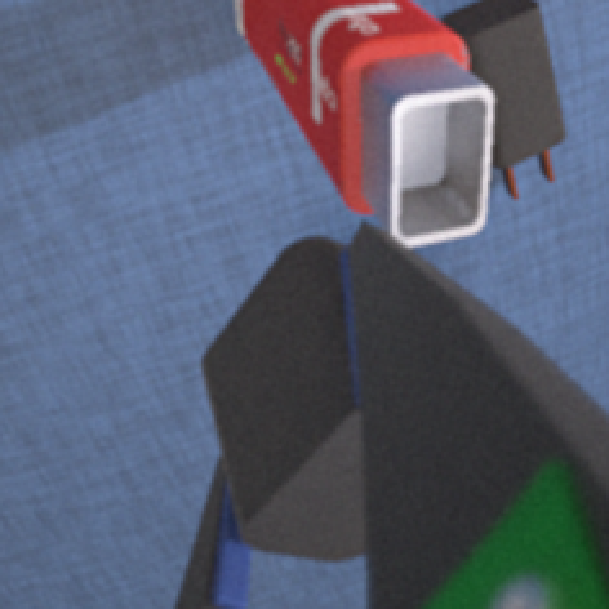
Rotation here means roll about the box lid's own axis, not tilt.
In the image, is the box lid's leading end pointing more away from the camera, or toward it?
away
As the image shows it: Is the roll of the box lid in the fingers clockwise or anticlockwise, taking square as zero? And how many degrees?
clockwise, 5 degrees
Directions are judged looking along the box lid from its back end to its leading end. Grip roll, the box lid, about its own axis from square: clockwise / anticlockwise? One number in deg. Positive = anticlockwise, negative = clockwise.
-5
